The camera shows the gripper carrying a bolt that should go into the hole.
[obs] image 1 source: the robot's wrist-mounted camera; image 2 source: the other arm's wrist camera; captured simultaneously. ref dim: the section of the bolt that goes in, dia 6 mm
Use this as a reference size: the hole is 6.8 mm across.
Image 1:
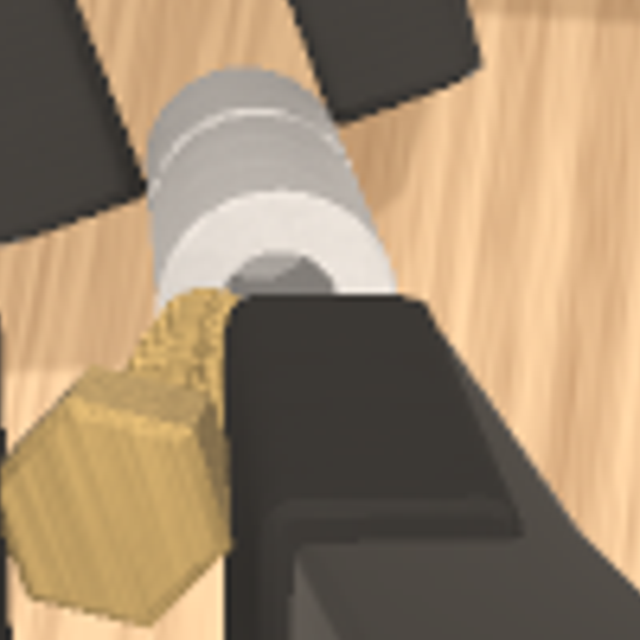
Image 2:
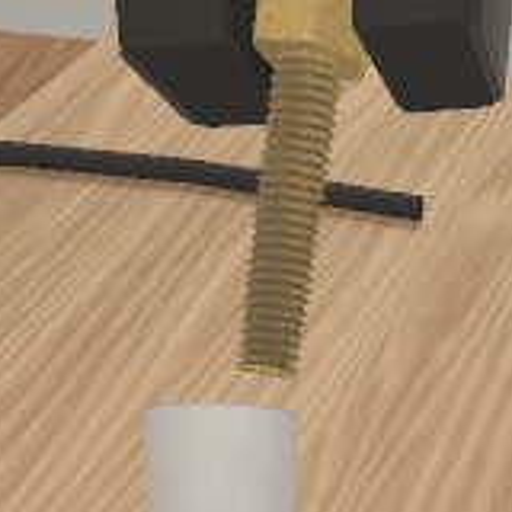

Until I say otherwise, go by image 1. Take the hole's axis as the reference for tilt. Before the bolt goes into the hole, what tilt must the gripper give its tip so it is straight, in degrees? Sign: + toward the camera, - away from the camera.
+5°
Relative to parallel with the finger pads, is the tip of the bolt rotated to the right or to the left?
Right
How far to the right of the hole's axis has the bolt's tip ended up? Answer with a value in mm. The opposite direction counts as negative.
-4.1
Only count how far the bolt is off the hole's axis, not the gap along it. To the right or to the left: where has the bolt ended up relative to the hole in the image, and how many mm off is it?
To the left, 4.1 mm
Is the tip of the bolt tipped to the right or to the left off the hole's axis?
Right
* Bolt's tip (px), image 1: (208, 338)
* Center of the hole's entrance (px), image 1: (279, 310)
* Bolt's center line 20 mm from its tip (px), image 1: (149, 443)
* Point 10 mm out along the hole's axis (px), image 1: (293, 368)
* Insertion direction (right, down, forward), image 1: [-0.15, -0.42, 0.90]
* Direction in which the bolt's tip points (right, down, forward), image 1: [0.03, -0.36, 0.93]
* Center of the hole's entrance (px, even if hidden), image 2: (220, 411)
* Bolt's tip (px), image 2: (266, 373)
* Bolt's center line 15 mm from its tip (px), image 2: (291, 192)
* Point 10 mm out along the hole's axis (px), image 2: (218, 293)
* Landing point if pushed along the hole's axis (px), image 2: (266, 411)
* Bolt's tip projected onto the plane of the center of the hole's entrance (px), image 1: (206, 321)
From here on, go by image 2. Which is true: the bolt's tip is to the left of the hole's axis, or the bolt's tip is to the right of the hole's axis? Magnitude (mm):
4.0 mm right
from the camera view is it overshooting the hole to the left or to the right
to the right
